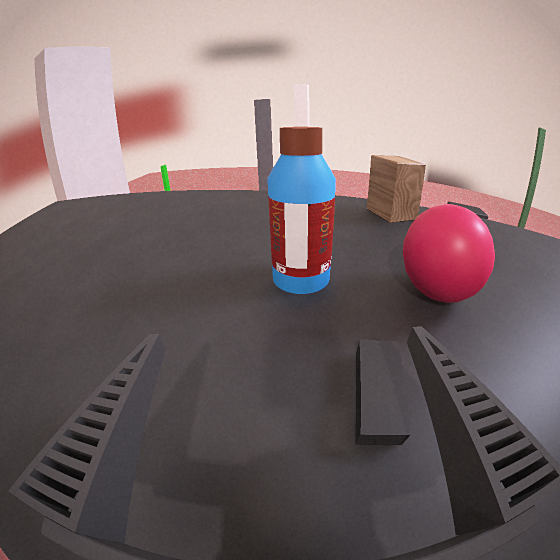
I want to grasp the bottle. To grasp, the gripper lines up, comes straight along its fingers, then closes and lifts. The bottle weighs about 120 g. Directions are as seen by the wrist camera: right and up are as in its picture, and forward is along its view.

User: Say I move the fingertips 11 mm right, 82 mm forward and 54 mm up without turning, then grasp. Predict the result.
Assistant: A finger catches its edge, and pushes it aside.

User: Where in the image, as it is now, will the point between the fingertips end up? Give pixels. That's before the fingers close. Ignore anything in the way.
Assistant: [300, 232]

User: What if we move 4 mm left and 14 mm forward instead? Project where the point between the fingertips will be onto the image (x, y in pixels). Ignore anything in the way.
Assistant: [276, 334]

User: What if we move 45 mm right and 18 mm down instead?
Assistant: [398, 382]
